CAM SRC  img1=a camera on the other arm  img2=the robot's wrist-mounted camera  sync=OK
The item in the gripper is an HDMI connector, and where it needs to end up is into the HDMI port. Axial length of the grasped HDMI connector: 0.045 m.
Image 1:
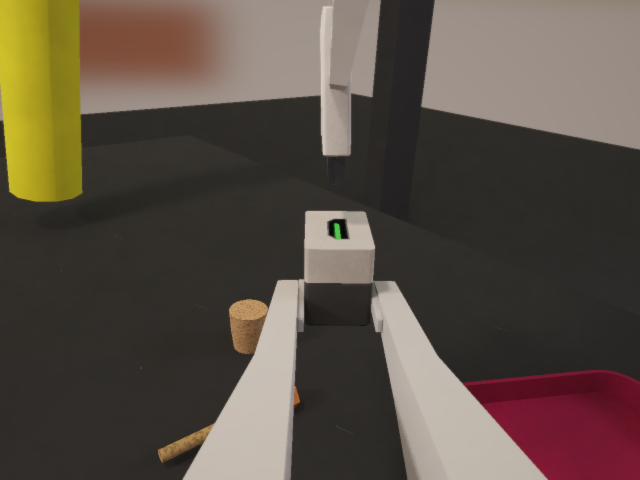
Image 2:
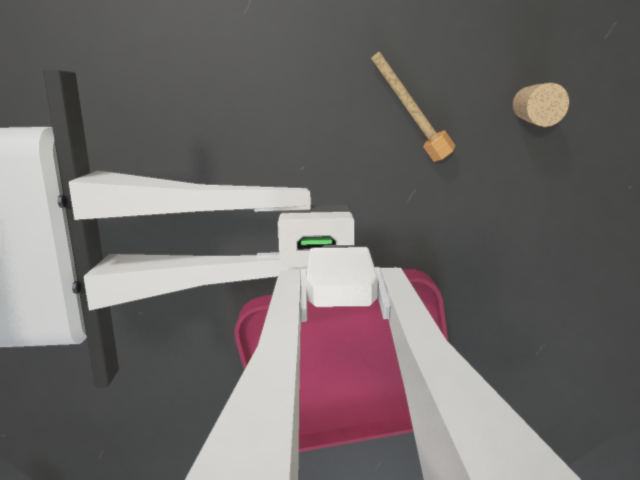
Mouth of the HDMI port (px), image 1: [337, 228]
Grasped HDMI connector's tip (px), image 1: [335, 177]
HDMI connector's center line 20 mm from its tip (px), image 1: [335, 107]
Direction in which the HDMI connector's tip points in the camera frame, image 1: [0.02, 0.90, 0.44]
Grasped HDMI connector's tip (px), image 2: [338, 251]
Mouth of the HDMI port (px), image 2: [316, 242]
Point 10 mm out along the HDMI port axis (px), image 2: [316, 250]
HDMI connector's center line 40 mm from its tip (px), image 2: [342, 289]
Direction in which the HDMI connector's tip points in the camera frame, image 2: [0.01, -0.24, 0.97]
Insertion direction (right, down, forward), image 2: [-0.02, -0.28, 0.96]
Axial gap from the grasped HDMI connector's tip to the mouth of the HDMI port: 13 mm
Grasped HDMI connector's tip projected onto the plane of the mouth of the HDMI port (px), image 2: [336, 240]
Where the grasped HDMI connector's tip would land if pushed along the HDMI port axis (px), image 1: [334, 218]

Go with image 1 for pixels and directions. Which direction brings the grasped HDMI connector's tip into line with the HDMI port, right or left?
Right

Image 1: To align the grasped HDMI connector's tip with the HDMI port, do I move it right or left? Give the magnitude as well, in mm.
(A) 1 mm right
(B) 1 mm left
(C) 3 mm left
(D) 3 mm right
A

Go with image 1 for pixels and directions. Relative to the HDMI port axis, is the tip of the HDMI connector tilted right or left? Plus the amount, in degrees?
Right, 2 degrees

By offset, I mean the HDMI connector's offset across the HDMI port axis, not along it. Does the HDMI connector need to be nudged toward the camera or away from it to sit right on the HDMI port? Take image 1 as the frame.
Toward it

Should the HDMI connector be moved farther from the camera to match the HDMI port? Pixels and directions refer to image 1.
No

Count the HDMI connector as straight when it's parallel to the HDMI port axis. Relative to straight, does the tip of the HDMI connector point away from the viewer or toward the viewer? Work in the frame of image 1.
away

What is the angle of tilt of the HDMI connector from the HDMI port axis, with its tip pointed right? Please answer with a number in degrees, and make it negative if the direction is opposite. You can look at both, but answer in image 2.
2
